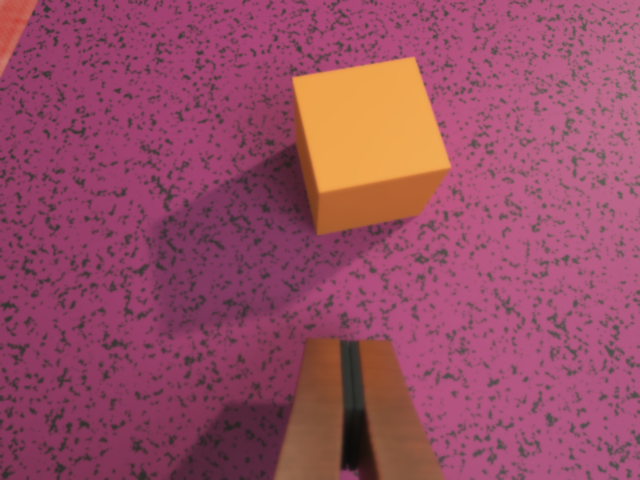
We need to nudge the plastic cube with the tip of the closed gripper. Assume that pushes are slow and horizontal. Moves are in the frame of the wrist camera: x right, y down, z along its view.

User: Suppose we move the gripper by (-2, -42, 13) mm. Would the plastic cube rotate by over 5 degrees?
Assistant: Yes
